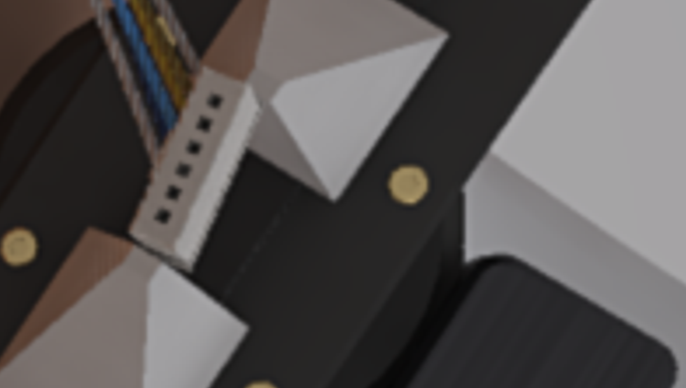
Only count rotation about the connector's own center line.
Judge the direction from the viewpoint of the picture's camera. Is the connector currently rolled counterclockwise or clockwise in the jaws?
counterclockwise
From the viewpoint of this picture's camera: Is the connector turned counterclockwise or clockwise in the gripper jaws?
counterclockwise
